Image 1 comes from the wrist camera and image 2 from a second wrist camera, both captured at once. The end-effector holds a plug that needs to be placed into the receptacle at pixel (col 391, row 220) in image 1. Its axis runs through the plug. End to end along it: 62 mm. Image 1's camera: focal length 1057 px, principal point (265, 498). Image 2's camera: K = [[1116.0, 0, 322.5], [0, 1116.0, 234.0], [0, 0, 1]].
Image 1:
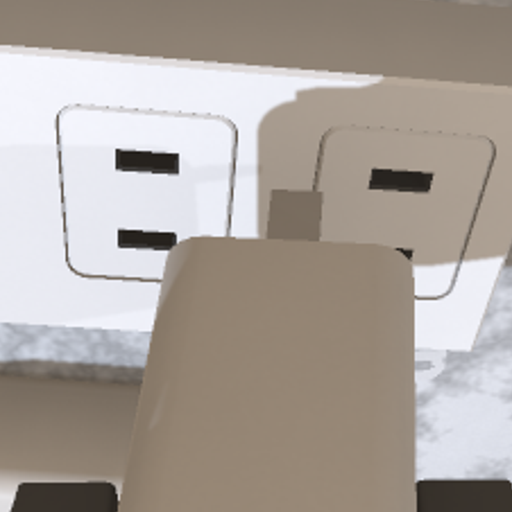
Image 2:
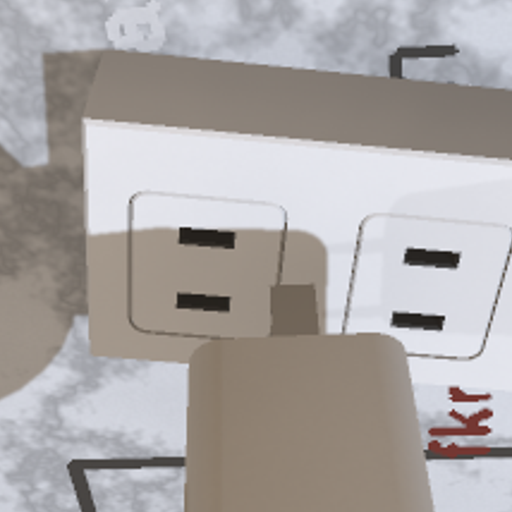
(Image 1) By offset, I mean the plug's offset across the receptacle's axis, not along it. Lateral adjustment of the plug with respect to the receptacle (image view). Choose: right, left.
Right
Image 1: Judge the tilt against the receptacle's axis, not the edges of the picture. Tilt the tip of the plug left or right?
Left
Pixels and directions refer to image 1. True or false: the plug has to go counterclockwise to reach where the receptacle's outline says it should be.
False.
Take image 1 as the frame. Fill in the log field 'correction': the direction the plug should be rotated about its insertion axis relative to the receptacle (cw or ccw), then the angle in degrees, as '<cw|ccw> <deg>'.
cw 6
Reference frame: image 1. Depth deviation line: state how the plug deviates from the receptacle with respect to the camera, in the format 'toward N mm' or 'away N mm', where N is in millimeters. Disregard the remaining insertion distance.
toward 4.7 mm
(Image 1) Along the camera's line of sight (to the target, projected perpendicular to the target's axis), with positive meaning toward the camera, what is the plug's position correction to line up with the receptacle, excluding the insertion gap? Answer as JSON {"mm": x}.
{"mm": -4.7}
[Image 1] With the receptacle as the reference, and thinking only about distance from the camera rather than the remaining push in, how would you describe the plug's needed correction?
Further from the camera
